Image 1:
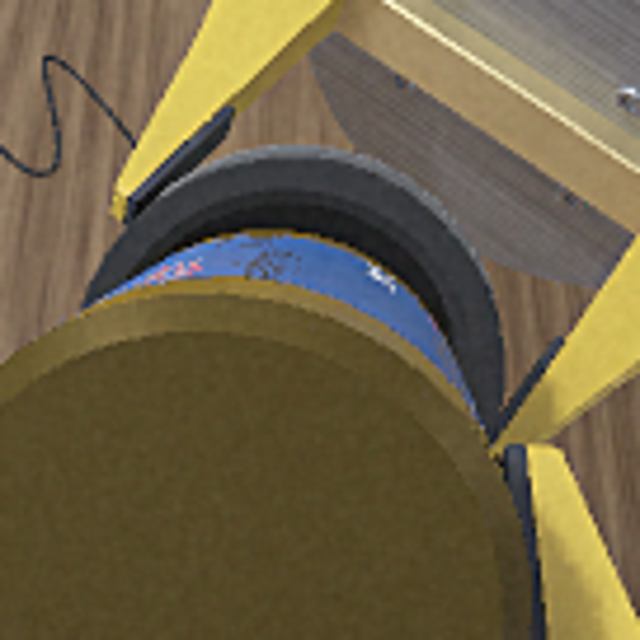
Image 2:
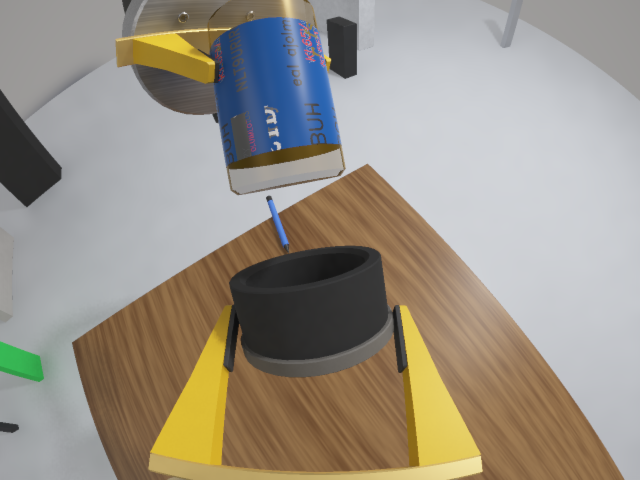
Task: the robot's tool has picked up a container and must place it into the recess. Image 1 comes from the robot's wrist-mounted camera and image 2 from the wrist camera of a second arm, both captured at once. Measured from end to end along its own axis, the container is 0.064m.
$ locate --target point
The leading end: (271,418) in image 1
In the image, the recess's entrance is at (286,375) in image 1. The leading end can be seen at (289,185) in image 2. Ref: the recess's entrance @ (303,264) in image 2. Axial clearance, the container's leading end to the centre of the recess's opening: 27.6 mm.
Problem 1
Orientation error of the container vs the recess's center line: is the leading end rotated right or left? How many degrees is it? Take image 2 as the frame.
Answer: 0 degrees
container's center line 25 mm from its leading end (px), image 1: (253,473)
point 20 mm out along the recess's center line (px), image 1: (277,405)
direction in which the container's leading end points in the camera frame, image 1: [0.06, 0.00, 1.00]
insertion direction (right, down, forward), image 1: [0.06, 0.00, 1.00]
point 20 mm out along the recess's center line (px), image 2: (292,207)
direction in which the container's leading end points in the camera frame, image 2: [0.18, 0.97, 0.17]
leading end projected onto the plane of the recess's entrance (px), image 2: (304,264)
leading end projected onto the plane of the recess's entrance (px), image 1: (285,375)
